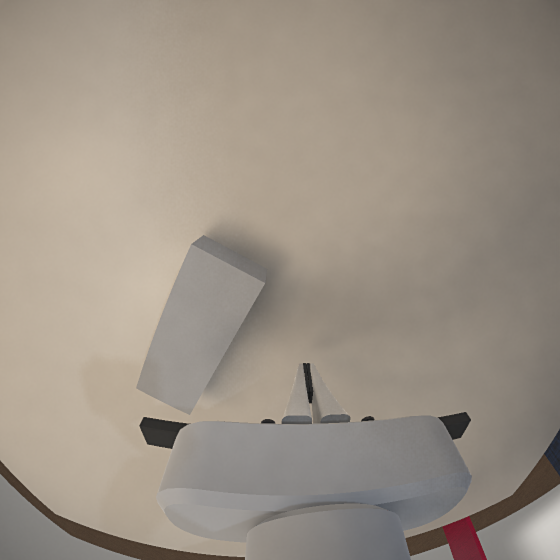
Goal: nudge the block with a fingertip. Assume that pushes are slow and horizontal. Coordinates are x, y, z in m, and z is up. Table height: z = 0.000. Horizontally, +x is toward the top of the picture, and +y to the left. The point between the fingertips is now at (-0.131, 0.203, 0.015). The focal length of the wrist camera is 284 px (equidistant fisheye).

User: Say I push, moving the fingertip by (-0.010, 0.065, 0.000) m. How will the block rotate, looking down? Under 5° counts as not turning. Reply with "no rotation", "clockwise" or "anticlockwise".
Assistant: clockwise

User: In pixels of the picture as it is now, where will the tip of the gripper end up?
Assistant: (183, 379)

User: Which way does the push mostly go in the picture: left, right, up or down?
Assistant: left

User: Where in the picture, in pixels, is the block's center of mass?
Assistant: (193, 335)
